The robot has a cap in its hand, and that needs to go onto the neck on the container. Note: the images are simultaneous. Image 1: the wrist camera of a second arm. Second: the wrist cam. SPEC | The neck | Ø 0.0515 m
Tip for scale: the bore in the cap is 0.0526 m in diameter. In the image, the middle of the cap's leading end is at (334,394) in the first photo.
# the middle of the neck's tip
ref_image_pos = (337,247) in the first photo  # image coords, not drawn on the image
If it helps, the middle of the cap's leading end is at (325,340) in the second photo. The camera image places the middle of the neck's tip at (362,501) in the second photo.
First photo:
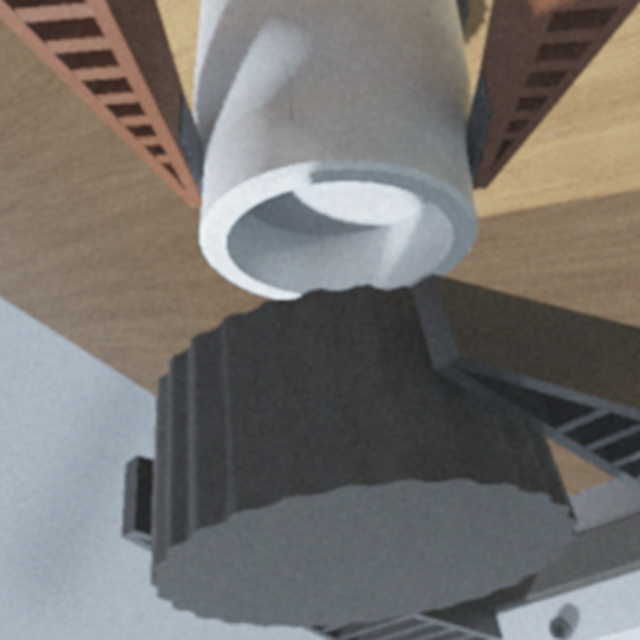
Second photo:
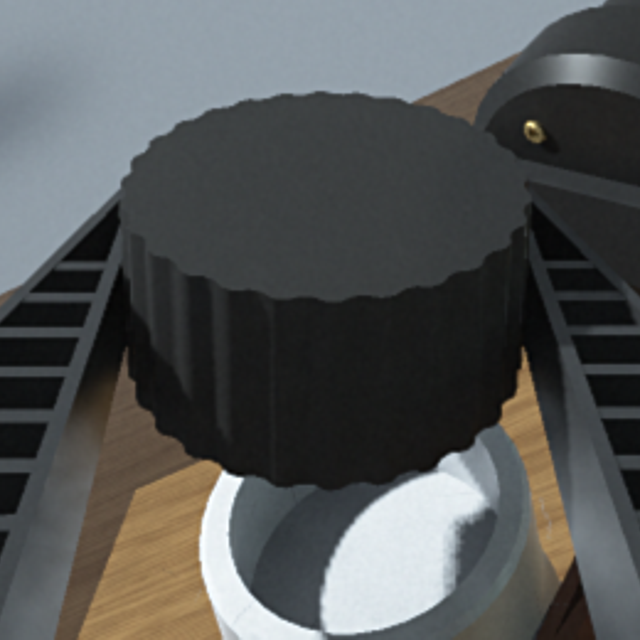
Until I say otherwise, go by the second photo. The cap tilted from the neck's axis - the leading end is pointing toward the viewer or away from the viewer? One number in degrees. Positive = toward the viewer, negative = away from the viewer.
+2.1
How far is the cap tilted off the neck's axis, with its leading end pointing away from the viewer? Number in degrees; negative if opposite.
-2.1
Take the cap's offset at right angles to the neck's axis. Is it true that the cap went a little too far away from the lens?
Yes
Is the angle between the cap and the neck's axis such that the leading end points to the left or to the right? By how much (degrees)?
12.1° left
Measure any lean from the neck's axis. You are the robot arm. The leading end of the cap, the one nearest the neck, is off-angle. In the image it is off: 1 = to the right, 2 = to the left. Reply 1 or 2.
2
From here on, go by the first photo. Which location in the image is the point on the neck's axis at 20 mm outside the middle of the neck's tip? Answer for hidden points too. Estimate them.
(343,348)
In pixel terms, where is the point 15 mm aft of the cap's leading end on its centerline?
(349,484)
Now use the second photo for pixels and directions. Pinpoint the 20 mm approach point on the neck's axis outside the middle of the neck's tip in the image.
(337,400)
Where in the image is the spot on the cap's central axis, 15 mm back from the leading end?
(325,250)
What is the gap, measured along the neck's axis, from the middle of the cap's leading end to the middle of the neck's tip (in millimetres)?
28.7
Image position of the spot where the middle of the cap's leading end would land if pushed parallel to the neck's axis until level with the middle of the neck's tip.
(361,486)
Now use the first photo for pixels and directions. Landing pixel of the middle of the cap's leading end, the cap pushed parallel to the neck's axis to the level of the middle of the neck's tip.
(328,242)
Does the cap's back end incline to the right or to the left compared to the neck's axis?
right
